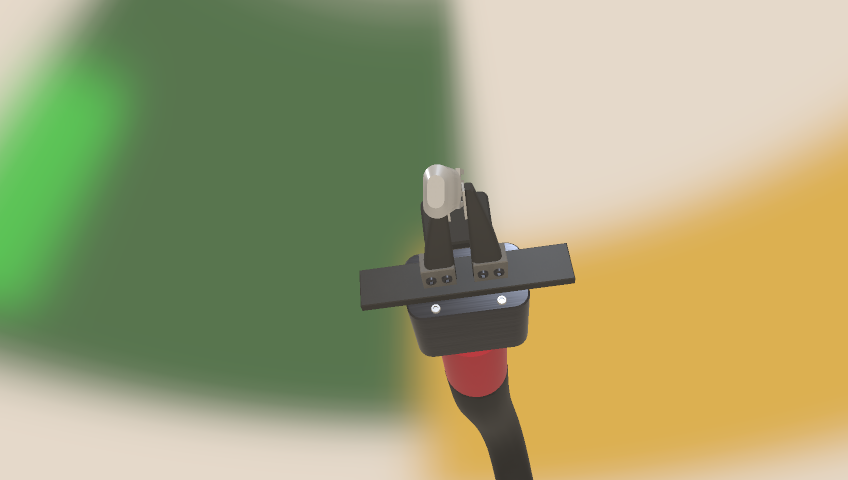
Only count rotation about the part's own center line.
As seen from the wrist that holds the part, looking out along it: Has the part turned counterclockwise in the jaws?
yes
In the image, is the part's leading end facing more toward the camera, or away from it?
toward
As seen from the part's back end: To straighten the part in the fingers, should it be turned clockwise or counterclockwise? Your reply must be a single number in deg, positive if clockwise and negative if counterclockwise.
+8
